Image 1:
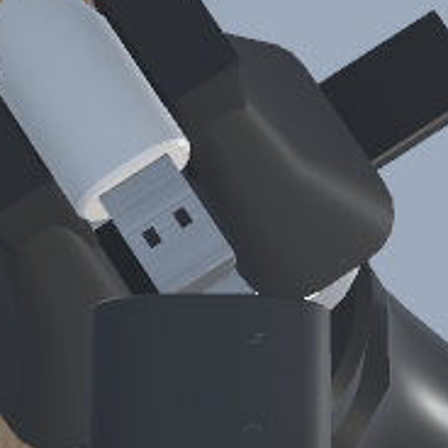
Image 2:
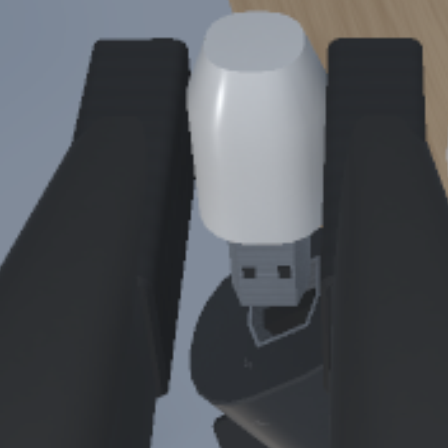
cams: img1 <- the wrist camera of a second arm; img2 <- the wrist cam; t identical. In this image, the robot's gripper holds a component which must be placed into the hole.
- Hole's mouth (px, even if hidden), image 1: (204, 310)
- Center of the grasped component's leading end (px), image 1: (203, 283)
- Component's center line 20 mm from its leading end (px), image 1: (93, 118)
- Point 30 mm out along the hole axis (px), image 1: (207, 20)
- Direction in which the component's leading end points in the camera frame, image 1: [0.55, 0.83, -0.10]
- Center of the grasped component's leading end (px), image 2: (271, 279)
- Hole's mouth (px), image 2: (283, 303)
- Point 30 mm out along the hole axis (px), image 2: (93, 139)
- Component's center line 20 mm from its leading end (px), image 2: (261, 145)
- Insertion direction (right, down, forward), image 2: [0.55, 0.64, 0.53]
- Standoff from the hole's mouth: 2.3 mm
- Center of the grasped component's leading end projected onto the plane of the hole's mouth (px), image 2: (284, 290)
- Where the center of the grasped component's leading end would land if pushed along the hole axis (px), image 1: (202, 306)
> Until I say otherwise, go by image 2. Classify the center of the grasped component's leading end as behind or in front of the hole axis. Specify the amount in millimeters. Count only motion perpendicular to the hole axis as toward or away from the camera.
Behind, 1.3 mm
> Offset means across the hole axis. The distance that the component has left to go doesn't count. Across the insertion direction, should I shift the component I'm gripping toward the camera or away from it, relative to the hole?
I should shift it toward the camera.
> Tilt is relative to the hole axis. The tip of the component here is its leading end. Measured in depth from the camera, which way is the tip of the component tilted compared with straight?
Away from the camera
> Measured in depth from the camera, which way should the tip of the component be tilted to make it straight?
Toward the camera
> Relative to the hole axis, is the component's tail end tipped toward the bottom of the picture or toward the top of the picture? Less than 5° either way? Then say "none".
Up
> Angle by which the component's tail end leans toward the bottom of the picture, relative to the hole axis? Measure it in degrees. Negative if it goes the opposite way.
-25.9
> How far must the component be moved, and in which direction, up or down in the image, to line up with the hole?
1.0 mm down
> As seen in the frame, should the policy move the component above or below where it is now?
Below
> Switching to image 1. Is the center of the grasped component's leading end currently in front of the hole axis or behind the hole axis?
In front
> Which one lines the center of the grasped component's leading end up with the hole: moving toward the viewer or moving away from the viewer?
Away
